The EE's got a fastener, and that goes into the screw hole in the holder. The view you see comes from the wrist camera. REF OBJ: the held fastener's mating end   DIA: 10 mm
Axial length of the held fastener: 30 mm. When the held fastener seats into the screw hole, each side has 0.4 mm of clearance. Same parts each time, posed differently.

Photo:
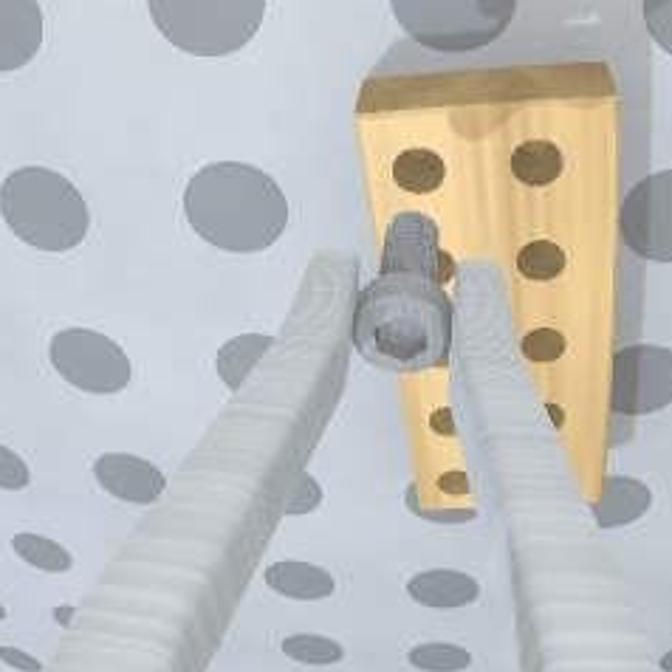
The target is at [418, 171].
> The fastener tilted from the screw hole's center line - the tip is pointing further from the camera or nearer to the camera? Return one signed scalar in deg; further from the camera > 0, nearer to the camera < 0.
0

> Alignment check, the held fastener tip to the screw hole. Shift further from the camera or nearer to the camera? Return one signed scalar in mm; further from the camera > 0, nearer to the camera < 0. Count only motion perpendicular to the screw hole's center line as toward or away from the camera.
0
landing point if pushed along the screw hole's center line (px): [418, 171]
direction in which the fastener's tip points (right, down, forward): [0.11, -0.62, 0.78]

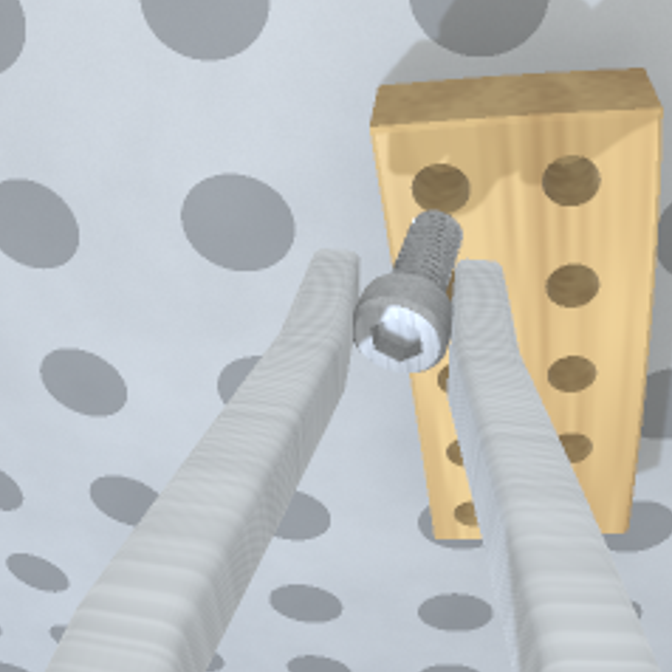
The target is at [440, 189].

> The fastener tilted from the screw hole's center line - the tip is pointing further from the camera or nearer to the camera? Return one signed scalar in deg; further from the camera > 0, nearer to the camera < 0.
-1

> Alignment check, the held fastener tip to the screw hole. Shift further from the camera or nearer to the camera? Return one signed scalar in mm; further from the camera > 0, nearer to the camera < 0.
-5
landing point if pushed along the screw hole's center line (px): [438, 210]
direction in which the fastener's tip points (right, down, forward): [0.28, -0.62, 0.73]

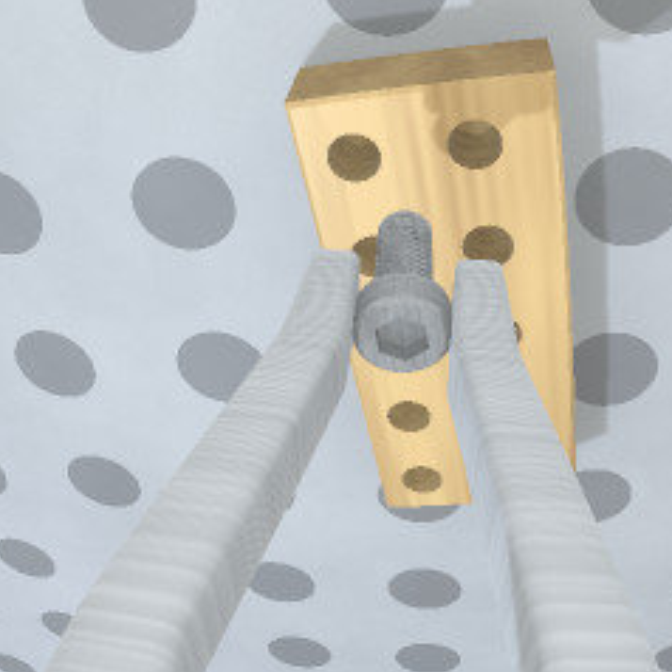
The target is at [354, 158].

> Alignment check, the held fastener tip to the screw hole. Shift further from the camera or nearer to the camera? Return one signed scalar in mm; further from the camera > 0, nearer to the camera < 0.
-3
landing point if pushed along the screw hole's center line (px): [411, 179]
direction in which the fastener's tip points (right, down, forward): [0.06, -0.62, 0.78]

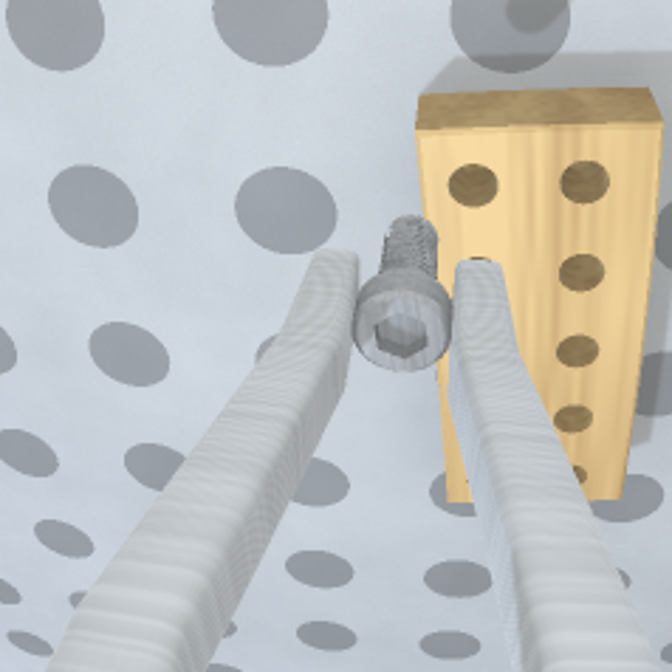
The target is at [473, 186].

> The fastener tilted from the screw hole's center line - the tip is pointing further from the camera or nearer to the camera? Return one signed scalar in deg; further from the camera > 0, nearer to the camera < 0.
+4

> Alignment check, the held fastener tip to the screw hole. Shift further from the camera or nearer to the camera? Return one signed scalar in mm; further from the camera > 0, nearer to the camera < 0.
+6
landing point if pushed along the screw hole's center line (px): [419, 157]
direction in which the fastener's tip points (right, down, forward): [0.11, -0.57, 0.81]

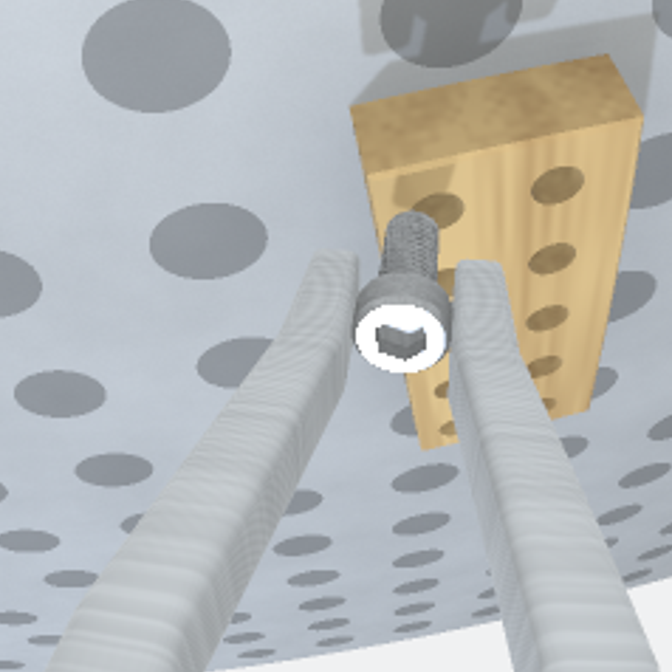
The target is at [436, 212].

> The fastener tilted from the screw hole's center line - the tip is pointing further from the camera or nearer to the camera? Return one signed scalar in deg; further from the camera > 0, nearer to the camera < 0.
+21

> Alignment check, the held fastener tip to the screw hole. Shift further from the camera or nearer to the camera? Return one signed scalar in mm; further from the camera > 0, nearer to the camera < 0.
+4
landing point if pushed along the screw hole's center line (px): [405, 207]
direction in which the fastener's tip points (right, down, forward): [0.11, -0.62, 0.78]

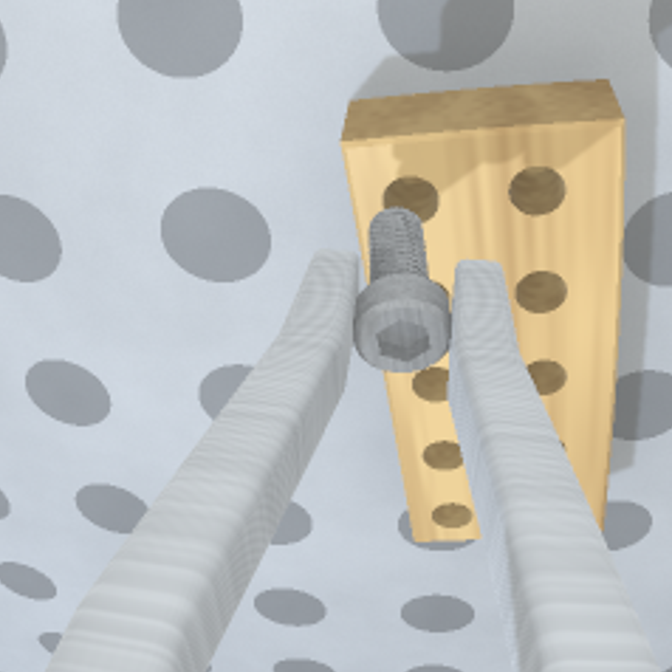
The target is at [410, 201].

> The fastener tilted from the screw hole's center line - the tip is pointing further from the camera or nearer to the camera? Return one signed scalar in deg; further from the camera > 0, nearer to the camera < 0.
-2
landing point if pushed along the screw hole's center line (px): [398, 200]
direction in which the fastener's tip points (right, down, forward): [0.00, -0.65, 0.76]

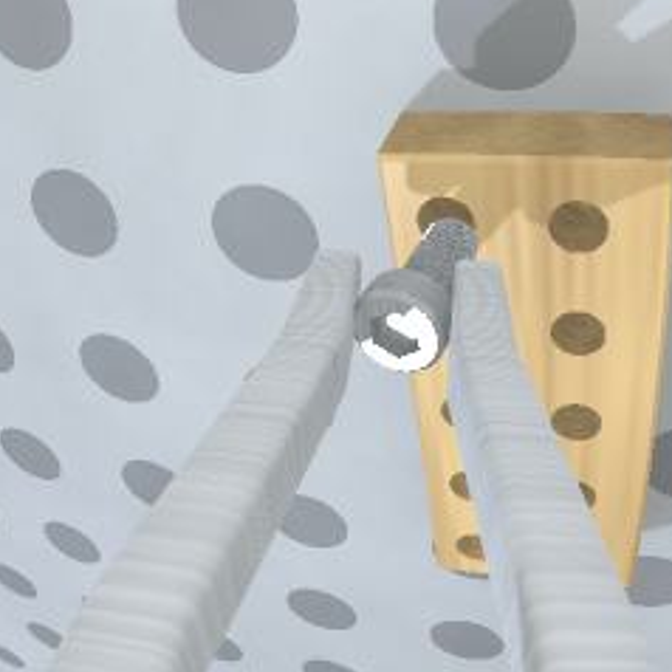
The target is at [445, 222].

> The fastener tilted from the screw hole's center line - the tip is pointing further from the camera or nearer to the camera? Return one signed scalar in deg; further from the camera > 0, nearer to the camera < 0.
+1

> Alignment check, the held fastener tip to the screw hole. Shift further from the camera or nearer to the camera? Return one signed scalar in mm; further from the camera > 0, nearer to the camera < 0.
-1
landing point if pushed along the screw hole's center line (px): [456, 233]
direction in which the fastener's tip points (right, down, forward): [0.39, -0.55, 0.74]

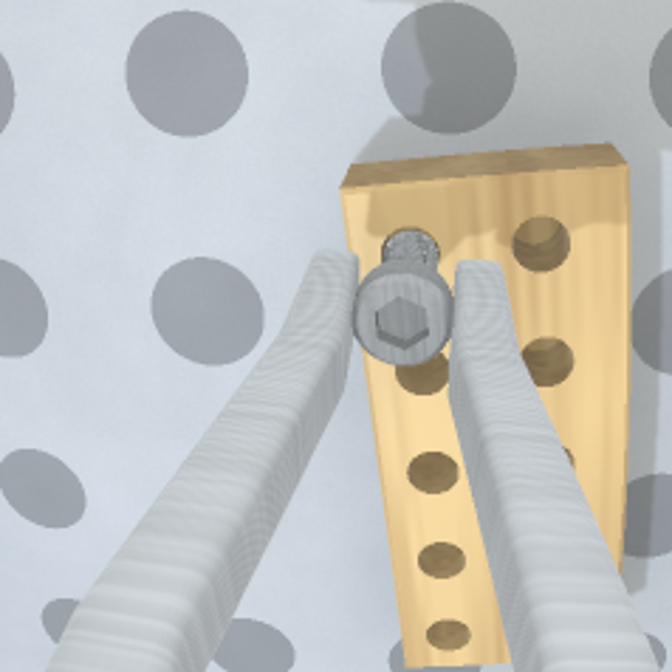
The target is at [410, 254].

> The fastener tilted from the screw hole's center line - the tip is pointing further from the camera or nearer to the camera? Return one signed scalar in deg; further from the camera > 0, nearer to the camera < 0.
0

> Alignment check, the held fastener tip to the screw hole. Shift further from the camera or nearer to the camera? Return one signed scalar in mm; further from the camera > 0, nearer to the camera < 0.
0
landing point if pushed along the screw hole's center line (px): [411, 254]
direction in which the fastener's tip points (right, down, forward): [0.11, -0.41, 0.91]
